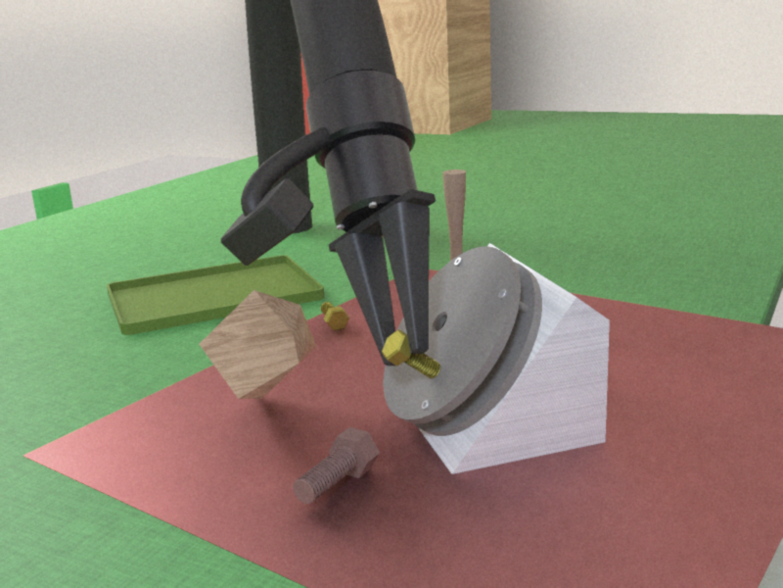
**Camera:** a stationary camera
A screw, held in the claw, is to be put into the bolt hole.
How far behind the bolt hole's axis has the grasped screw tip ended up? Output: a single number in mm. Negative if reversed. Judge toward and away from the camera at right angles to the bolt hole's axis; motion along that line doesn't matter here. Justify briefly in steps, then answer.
Tip at [435, 371], bolt hole at [439, 321]
Gap along the axis ≈ 0.4 mm
Pushed straight in, it lands at [435, 371]
Its miss has a component of 22.0 px toward the viewer
Scale that way ≈ 0.73 px/mm
Offset = 22.0 / 0.73 = 30.1 mm
So: -30.1

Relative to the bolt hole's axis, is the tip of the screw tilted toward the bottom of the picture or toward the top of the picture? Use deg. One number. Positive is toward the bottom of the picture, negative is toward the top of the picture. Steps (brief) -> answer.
Tip at [435, 371]
30 mm back along its center line: [400, 348]
If it were straight, that would be at [398, 349]
The difference has a component of 1.5 px toward the top of the picture
At about 1.61 px/mm, that's 1.5 / 1.61 = 0.9 mm
Its tail end leans asin(0.9 / 30) = 2° that way, so its tip points toward the bottom of the picture
So: 2

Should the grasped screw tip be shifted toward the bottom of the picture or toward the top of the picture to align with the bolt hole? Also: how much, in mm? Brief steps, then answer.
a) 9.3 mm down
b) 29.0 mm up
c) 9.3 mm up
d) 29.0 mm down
Tip at [435, 371], bolt hole at [439, 321]
Gap along the axis ≈ 0.4 mm
Pushed straight in, it lands at [435, 371]
Its miss has a component of 44.4 px toward the bottom of the picture
Scale that way ≈ 1.53 px/mm
Offset = 44.4 / 1.53 = 29.0 mm
So: b
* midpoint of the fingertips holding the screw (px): [406, 358]
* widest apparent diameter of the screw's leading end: 18 px
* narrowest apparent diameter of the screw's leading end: 9 px
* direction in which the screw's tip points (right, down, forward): [0.75, 0.50, 0.44]
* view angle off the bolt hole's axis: 62°
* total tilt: 3°
